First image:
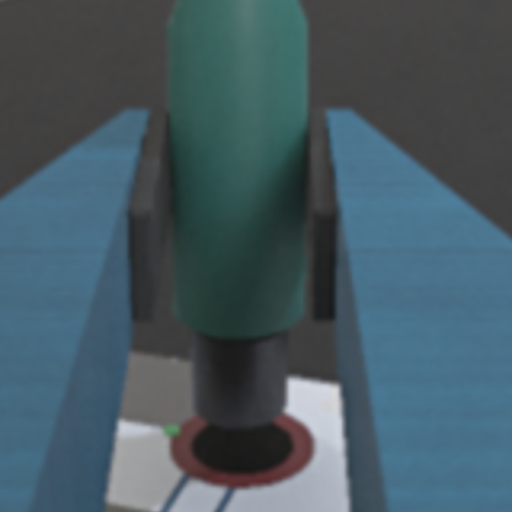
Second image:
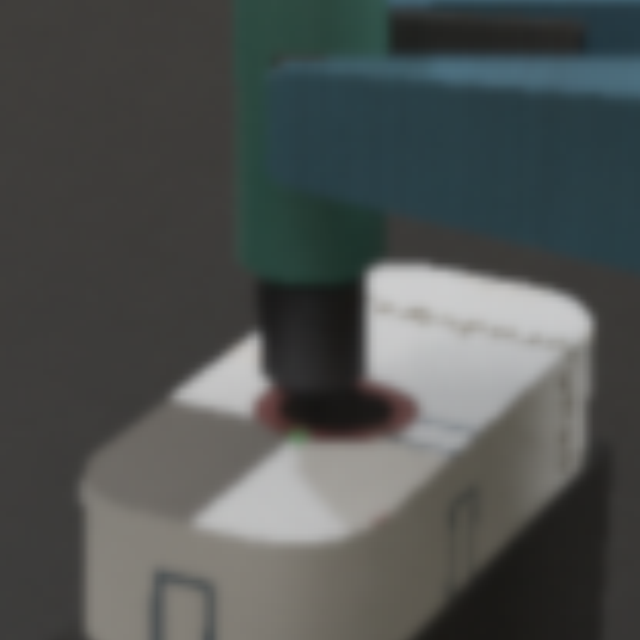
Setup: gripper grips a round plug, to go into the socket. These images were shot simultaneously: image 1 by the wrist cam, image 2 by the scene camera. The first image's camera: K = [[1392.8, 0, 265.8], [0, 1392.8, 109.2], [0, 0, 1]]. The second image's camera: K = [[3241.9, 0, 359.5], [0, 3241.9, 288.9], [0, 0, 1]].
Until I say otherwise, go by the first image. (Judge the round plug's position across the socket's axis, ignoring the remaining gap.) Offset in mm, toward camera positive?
-2.3 mm
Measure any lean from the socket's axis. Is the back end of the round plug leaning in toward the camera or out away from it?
away
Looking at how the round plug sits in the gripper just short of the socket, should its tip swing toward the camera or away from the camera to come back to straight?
Its tip should swing 1.6° away from the camera.
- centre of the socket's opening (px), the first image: (242, 445)
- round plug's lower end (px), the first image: (239, 415)
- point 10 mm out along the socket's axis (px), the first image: (241, 370)
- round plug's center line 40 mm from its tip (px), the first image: (237, 91)
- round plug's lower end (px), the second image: (314, 384)
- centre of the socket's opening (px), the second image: (336, 408)
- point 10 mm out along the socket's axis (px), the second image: (338, 318)
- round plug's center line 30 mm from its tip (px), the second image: (312, 104)
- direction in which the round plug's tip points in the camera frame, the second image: [0.00, 0.93, 0.36]
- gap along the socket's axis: 2.7 mm
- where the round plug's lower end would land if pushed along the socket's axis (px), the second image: (313, 408)
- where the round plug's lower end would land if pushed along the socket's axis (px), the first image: (239, 434)
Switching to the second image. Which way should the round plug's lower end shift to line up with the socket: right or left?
right
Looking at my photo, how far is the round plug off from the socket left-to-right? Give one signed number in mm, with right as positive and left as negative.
-2.3 mm
